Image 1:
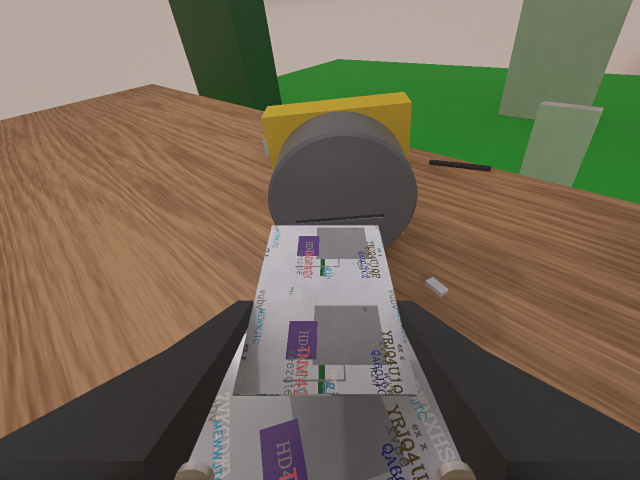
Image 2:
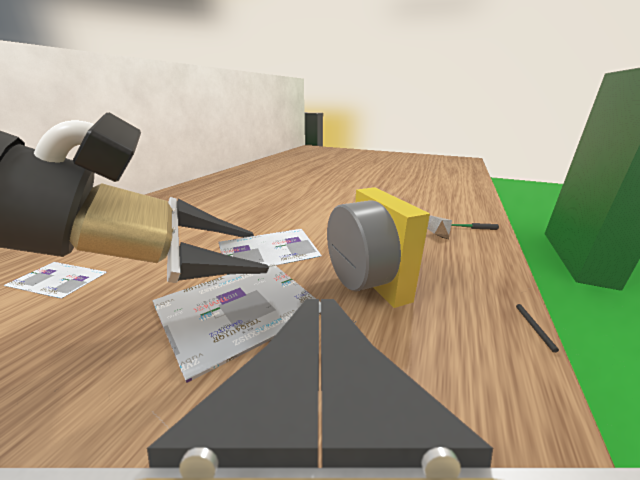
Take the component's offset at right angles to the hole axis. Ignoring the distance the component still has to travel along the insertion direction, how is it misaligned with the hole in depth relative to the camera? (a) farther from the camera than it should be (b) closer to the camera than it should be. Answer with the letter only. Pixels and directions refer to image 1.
b

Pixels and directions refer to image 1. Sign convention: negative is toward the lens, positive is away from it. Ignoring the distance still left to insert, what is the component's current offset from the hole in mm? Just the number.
-18.5

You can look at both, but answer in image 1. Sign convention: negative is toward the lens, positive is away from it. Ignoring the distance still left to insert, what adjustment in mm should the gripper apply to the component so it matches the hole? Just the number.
18.5

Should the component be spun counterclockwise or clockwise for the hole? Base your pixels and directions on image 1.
Counterclockwise

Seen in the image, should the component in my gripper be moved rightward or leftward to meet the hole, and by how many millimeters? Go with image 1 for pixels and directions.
Rightward, 8.3 mm
